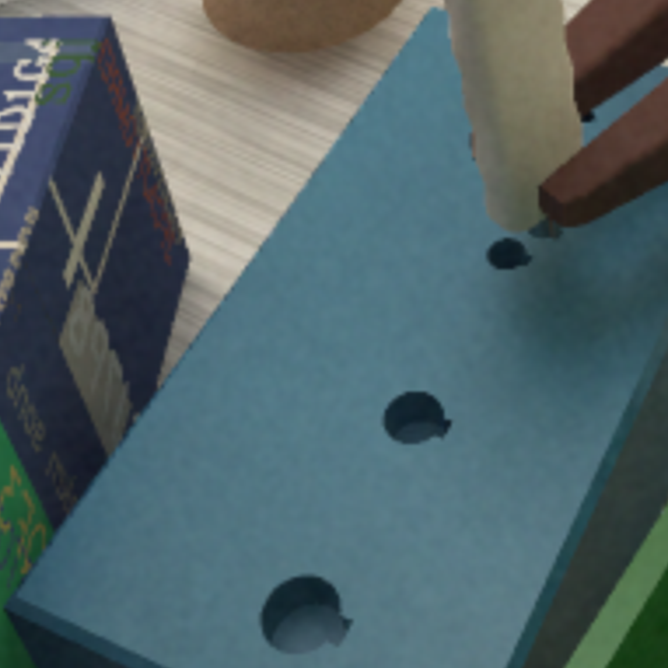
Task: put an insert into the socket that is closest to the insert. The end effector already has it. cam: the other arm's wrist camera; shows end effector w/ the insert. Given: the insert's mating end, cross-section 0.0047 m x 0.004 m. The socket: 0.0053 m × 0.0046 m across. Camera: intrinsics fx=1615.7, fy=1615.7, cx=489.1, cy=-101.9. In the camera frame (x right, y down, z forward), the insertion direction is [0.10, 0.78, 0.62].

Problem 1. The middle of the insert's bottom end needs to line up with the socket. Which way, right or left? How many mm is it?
5 mm left

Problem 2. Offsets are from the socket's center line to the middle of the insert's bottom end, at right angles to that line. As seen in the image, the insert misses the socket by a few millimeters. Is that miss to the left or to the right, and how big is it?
To the right, 5 mm

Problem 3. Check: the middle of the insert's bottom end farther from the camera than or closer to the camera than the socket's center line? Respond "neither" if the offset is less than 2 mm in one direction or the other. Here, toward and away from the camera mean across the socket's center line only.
closer

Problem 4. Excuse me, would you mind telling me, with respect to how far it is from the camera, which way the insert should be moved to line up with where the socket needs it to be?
Farther from the camera

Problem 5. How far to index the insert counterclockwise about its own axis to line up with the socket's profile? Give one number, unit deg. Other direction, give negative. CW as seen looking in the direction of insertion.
26.0

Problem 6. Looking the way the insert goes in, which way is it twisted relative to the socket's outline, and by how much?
Clockwise, 26.0°
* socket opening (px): (506, 254)
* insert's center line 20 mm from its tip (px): (520, 98)
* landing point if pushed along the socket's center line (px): (549, 272)
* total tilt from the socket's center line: 2.3°
